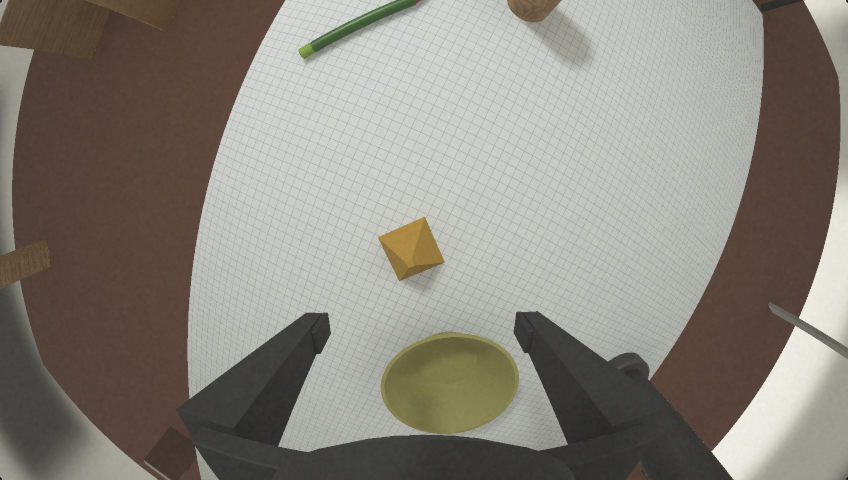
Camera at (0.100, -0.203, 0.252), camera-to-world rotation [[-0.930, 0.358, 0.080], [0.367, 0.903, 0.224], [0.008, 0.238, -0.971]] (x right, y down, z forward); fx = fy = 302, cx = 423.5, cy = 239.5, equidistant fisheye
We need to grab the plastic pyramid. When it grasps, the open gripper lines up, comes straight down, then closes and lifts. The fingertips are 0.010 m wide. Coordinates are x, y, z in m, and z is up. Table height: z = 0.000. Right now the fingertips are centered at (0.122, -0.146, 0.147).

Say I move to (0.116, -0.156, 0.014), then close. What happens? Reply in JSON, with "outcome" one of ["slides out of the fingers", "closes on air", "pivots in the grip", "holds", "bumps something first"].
{"outcome": "slides out of the fingers"}

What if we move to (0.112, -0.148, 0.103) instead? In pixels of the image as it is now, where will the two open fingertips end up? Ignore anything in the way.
(367, 275) and (508, 274)

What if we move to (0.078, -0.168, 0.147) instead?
(408, 235) and (597, 235)

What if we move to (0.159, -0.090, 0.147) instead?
(325, 426) and (470, 430)

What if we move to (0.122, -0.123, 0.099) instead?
(370, 315) and (501, 314)
